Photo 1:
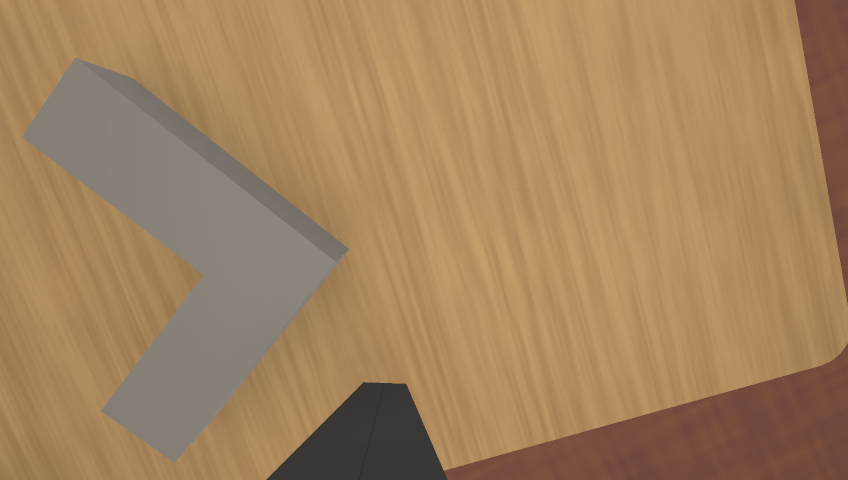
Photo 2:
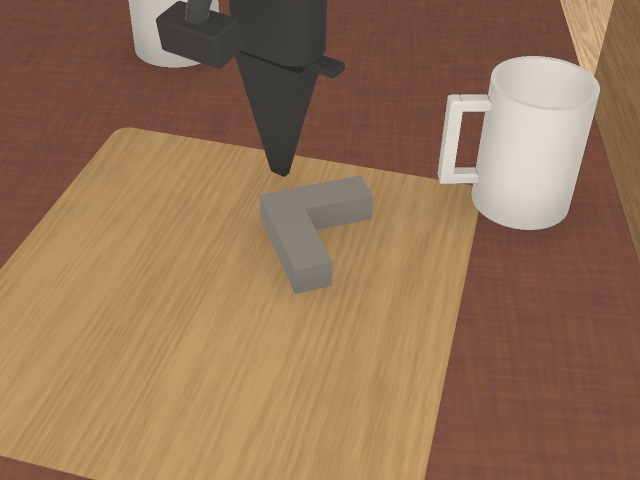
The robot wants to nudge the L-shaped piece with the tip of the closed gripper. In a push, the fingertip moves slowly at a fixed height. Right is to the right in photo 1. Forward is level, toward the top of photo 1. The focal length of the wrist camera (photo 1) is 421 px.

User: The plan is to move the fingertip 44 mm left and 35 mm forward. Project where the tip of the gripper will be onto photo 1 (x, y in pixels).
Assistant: [237, 279]

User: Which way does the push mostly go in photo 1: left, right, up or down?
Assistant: left

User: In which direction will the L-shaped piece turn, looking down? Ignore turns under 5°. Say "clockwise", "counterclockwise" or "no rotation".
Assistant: no rotation
